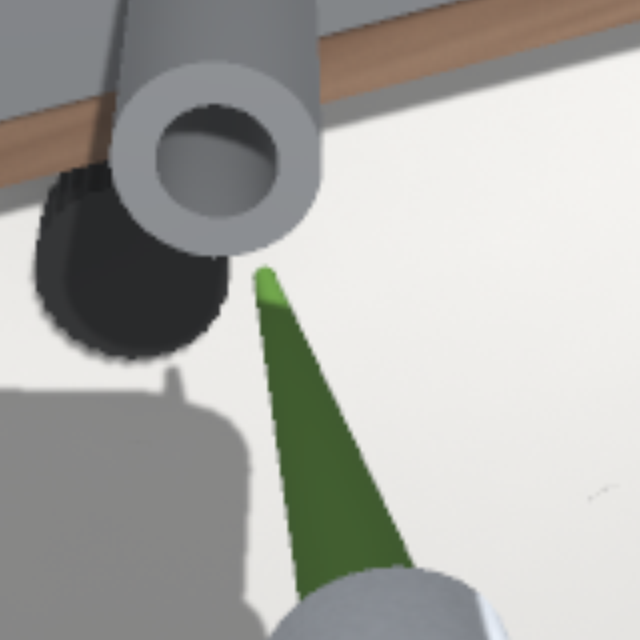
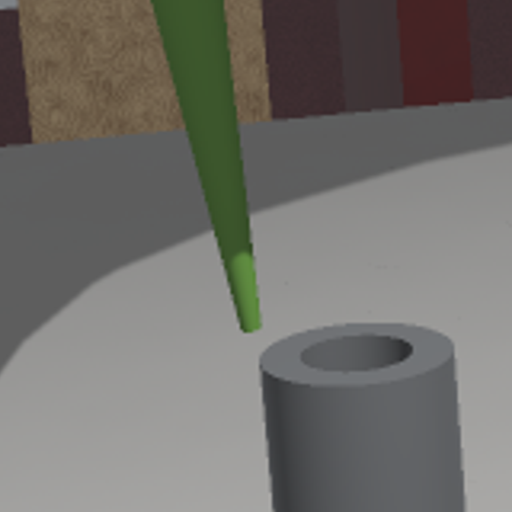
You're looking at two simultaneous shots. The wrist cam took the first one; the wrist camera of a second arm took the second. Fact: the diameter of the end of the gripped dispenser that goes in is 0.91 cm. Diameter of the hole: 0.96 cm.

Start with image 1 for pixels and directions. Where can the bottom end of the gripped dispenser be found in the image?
(264, 276)
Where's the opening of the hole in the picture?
(217, 162)
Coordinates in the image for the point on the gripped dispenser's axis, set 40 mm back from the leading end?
(346, 547)
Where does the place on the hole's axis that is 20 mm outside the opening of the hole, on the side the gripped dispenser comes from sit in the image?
(211, 284)
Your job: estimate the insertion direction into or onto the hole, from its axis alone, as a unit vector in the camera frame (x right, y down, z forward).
[-0.08, -0.60, 0.80]
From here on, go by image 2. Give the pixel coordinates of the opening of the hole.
(356, 353)
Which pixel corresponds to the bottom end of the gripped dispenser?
(251, 328)
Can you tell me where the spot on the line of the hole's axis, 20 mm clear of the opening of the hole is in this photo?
(337, 123)
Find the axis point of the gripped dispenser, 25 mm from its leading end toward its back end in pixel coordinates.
(198, 56)
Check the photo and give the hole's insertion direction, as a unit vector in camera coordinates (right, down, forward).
[0.10, 0.97, 0.23]
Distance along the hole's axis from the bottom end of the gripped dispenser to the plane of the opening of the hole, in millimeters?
1.5 mm
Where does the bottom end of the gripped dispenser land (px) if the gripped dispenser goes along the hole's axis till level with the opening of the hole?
(252, 344)
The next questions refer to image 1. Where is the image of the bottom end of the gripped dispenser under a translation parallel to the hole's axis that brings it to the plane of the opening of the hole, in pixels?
(264, 267)
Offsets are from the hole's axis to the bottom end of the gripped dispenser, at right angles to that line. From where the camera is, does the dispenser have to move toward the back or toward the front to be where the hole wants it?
front
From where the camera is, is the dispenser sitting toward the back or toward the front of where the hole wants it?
back
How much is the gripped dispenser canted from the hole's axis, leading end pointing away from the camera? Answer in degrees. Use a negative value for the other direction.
2
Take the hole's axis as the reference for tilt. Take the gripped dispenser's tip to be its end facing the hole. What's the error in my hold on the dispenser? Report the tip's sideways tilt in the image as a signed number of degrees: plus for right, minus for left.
-8°
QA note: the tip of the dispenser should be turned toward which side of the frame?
Right
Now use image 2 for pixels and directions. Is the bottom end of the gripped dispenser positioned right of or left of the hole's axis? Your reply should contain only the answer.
Left
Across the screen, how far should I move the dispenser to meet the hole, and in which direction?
8.7 mm to the right
